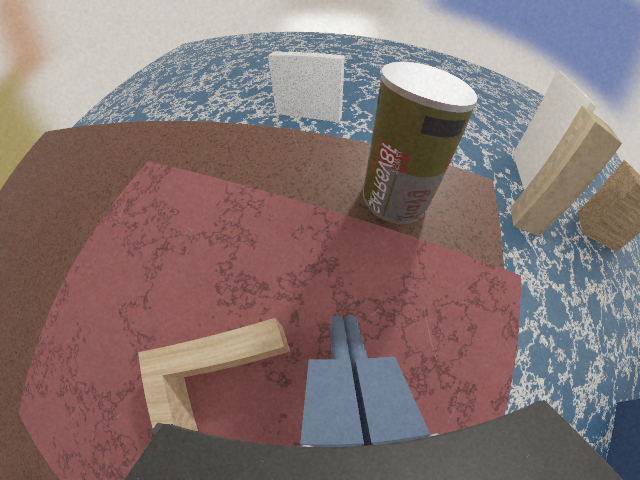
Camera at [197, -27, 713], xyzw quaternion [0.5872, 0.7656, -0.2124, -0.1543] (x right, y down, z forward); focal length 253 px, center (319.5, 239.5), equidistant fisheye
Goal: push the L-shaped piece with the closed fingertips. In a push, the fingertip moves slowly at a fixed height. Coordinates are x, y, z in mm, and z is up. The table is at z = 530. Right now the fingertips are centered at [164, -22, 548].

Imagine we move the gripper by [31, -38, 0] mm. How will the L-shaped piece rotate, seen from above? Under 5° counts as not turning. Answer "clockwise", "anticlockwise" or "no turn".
no turn
